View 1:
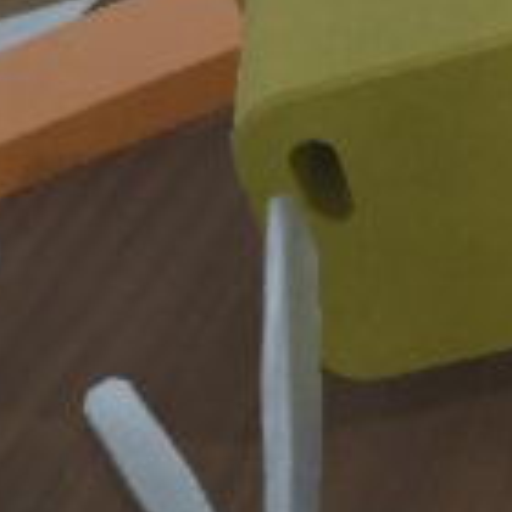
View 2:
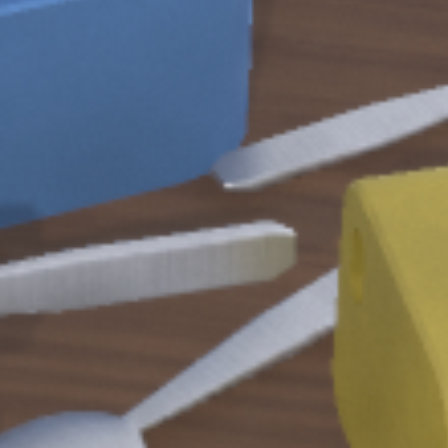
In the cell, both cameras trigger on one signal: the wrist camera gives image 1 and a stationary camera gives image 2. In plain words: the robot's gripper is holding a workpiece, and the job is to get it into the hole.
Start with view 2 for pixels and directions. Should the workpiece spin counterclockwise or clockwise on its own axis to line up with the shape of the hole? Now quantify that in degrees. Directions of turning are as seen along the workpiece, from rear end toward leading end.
4° clockwise
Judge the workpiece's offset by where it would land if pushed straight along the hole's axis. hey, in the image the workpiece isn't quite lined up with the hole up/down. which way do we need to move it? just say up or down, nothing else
down
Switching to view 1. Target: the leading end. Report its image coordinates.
x=292, y=213
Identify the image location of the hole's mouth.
x=321, y=184
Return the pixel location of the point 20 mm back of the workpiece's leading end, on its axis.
x=292, y=312
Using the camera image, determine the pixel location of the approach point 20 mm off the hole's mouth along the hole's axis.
x=325, y=273
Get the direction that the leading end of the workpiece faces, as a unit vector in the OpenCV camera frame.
[0.00, -0.61, 0.79]
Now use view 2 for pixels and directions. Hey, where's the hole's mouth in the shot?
x=357, y=267
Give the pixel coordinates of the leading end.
x=293, y=247
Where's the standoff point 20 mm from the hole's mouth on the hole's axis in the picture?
x=241, y=284
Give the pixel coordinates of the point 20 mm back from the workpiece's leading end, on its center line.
x=175, y=264
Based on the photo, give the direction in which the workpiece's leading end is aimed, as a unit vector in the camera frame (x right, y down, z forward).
[0.95, -0.12, 0.28]
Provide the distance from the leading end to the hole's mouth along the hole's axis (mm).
10.4
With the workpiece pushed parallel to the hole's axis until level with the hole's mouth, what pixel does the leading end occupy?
x=353, y=238
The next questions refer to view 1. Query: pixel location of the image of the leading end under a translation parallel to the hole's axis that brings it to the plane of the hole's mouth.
x=292, y=169
